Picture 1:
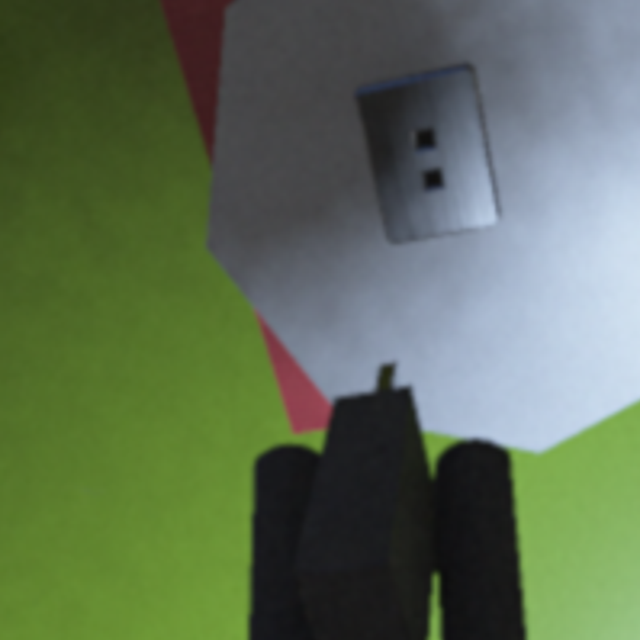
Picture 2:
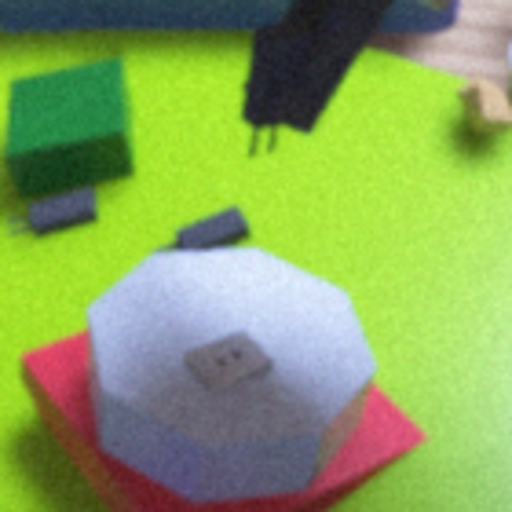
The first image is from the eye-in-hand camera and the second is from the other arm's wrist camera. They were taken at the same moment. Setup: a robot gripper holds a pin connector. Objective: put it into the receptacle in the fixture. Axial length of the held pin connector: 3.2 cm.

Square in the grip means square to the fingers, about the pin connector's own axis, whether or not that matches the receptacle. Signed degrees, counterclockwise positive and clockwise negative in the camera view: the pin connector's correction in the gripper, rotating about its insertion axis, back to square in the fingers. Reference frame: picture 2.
-11°
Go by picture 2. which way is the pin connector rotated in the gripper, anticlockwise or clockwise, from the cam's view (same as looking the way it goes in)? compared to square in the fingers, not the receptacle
anticlockwise
